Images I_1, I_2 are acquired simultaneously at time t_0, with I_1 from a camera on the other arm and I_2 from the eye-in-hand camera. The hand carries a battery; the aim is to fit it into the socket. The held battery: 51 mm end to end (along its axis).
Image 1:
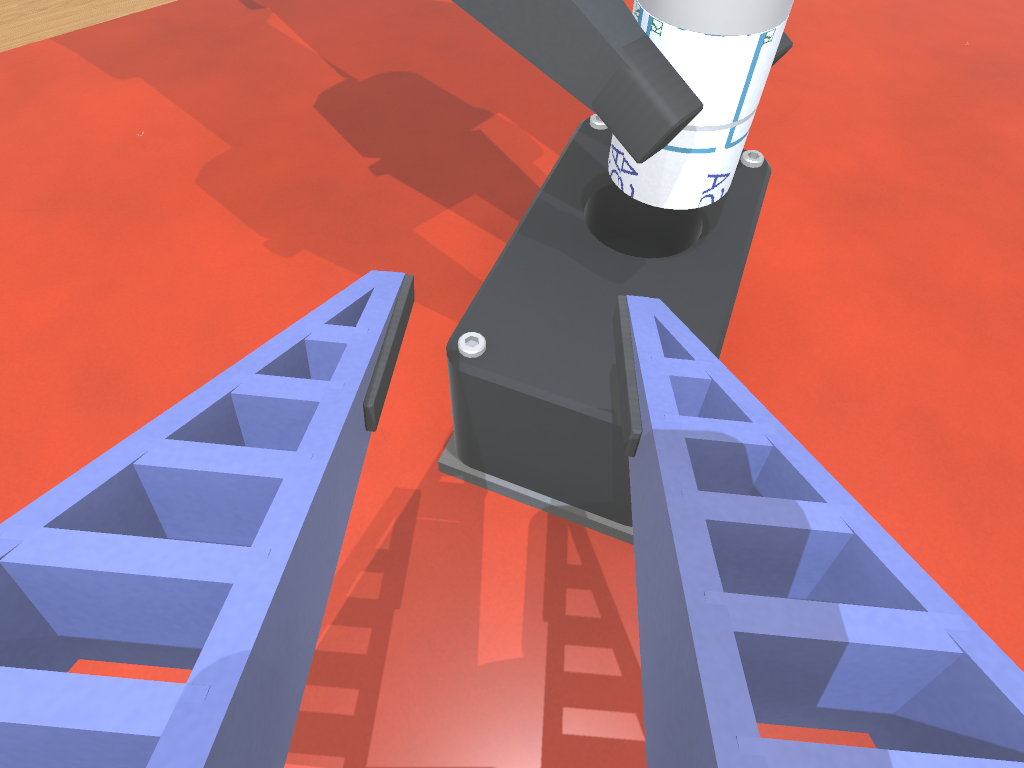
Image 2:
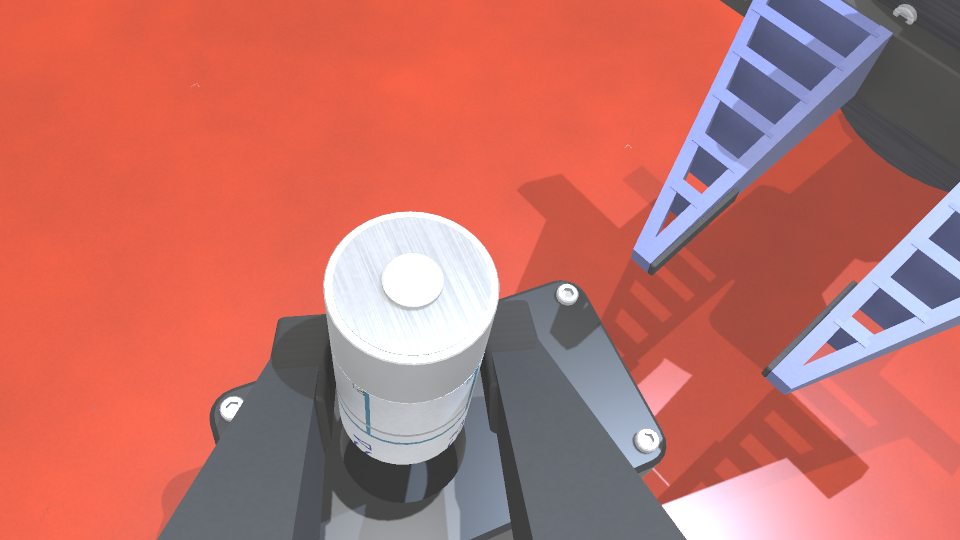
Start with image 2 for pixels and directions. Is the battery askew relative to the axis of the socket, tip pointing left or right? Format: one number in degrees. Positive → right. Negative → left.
1
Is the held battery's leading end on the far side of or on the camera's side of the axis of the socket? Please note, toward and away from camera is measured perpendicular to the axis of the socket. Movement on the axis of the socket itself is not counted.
Far side
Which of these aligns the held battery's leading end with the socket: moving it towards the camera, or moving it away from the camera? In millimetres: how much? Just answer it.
Towards, 3.2 mm
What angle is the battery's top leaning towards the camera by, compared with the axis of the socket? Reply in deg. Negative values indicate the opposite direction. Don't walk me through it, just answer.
1
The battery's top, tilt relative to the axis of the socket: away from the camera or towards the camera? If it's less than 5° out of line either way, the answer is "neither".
neither
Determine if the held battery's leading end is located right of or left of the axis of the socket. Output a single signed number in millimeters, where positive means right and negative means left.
-0.8
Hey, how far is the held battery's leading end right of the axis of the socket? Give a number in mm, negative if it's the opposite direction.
-0.8
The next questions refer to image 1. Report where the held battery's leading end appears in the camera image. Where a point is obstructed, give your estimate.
x=668, y=171
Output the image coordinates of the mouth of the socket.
x=643, y=217
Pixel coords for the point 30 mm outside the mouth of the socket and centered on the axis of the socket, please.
x=671, y=94
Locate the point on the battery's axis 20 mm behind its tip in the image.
x=691, y=80
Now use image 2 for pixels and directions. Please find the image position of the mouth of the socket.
x=403, y=439
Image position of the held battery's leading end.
x=404, y=402
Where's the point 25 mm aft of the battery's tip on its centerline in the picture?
x=407, y=351
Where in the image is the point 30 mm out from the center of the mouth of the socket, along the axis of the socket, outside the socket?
x=409, y=387
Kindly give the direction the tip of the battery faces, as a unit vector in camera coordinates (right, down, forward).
[-0.11, 0.50, 0.86]
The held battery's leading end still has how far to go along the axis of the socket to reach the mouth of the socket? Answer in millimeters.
13.9 mm
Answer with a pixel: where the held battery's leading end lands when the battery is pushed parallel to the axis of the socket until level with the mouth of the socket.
x=401, y=424
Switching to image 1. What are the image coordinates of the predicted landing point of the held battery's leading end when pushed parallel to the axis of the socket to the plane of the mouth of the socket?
x=655, y=222
